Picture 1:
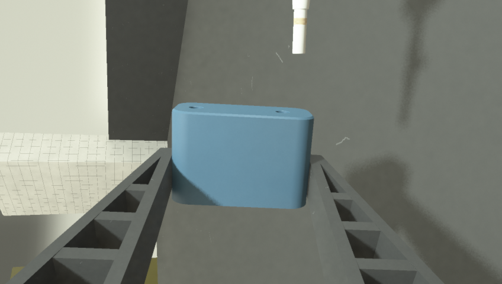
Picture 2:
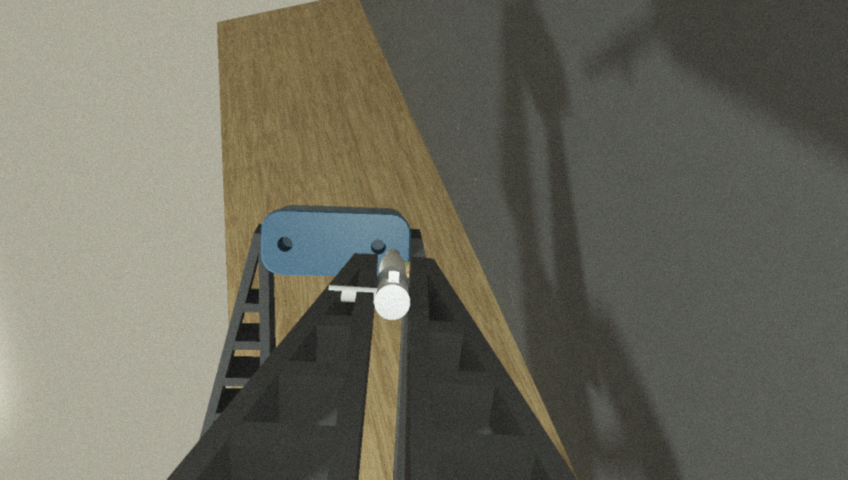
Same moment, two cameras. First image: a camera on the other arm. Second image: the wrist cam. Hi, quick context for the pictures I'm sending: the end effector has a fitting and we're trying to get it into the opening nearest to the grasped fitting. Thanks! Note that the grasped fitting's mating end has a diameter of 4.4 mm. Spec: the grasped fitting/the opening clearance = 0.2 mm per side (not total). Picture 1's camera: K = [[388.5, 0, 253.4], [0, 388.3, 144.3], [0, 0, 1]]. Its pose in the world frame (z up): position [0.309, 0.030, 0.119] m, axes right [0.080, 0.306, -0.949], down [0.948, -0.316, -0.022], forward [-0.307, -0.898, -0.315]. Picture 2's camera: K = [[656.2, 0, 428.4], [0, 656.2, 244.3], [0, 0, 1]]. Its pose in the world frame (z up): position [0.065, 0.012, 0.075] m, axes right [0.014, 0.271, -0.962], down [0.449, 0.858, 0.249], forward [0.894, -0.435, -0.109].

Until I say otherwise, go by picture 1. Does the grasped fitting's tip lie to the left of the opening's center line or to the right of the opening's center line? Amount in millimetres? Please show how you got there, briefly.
Tip at (298, 53), opening at (282, 111)
Gap along the axis ≈ 20.2 mm
Pushed straight in, it lands at (293, 112)
Its miss has a component of 11.4 px right
Scale that way ≈ 2.86 px/mm
Offset = 11.4 / 2.86 = 4.0 mm
=> 4.0 mm right

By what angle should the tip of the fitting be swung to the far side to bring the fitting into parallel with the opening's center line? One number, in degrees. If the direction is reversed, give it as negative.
0
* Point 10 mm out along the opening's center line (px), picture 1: (284, 83)
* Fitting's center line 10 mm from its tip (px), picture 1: (300, 22)
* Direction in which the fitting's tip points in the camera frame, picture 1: [-0.02, 0.97, 0.24]
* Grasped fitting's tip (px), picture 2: (392, 255)
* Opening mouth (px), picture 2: (378, 247)
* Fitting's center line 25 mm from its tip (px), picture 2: (392, 266)
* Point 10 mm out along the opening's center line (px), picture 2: (379, 250)
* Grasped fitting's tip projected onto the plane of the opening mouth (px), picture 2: (390, 248)
